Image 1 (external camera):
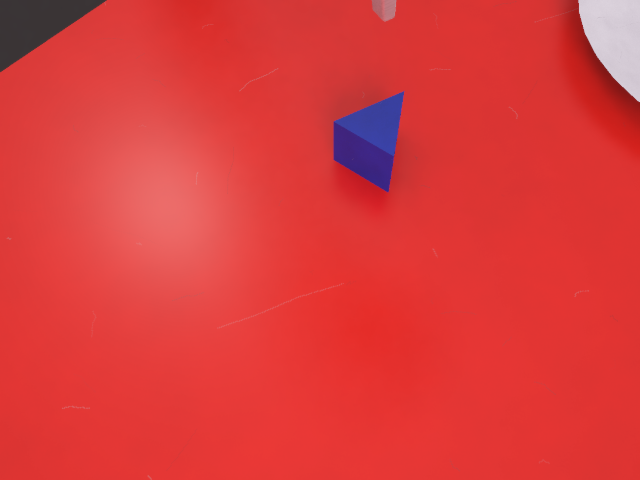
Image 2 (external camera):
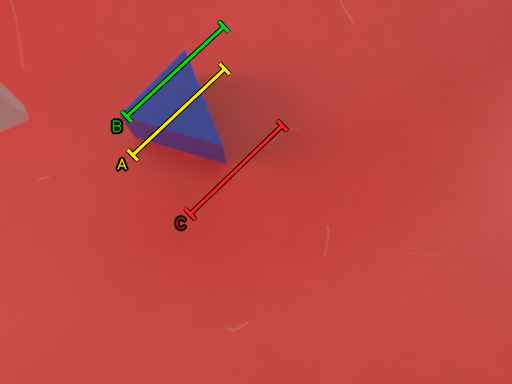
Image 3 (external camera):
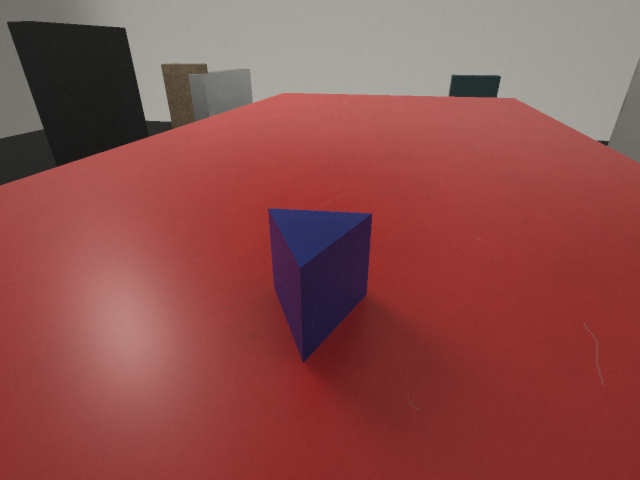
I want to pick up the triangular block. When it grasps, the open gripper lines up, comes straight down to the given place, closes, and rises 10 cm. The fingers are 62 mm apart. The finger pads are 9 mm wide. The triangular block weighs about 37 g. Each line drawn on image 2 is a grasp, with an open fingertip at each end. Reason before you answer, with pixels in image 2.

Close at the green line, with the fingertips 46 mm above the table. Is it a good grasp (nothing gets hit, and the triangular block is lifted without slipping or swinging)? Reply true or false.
Open fingertips: [126, 116] and [223, 26]
Way in: clear.
Between the pads: nothing. They close 4 mm short of it.
Answer: false
